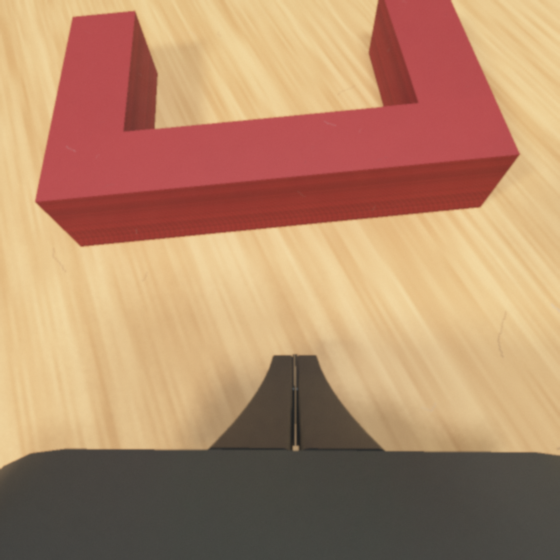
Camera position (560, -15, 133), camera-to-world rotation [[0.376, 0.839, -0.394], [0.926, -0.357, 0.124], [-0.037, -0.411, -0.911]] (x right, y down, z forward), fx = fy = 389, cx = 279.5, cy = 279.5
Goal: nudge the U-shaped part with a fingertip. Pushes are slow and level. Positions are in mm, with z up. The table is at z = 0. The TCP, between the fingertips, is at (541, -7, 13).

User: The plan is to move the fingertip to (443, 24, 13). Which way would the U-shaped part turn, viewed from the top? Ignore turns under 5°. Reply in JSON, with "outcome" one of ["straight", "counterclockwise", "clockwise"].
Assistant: {"outcome": "straight"}

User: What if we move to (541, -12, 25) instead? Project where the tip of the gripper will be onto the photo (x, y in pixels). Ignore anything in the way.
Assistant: (278, 378)
